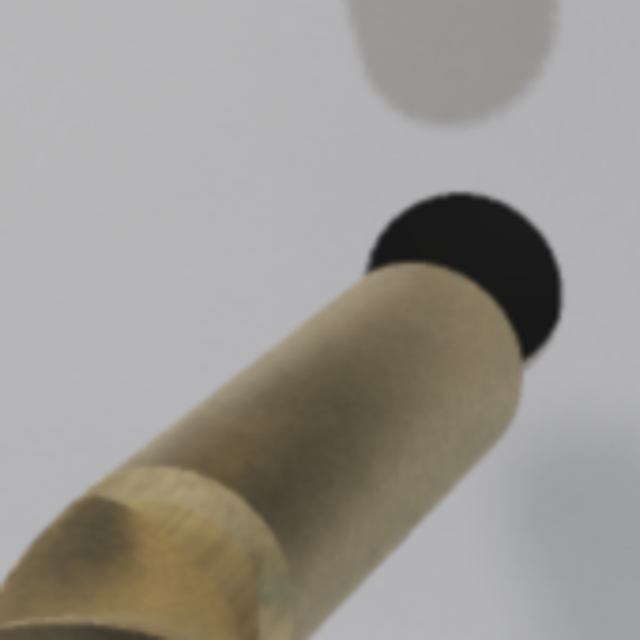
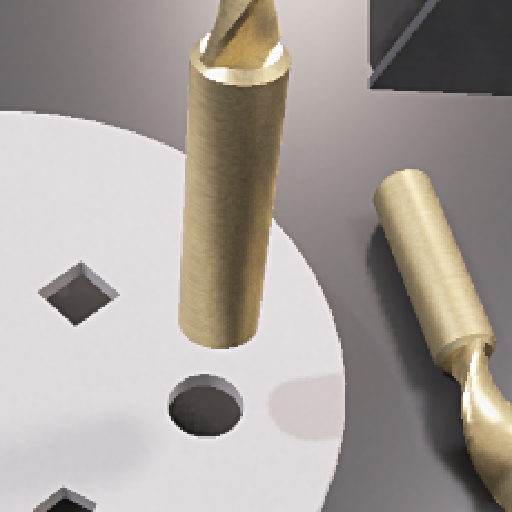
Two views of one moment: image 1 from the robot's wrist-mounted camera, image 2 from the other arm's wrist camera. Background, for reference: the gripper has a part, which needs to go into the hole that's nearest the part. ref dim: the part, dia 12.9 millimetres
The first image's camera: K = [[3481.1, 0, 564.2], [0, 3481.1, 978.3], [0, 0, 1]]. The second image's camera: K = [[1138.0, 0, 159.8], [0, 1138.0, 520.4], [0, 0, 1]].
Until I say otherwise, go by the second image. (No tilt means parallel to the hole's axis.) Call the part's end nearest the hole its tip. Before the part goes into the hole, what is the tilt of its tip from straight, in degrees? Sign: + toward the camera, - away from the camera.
+9.5°
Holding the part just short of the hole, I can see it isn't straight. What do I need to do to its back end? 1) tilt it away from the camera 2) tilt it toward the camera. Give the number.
2
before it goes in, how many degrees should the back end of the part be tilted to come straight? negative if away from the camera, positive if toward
+9.5°
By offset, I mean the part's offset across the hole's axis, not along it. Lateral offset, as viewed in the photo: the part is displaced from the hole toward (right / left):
Right
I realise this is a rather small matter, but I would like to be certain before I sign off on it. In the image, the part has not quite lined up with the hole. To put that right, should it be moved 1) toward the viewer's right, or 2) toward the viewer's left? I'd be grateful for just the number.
2
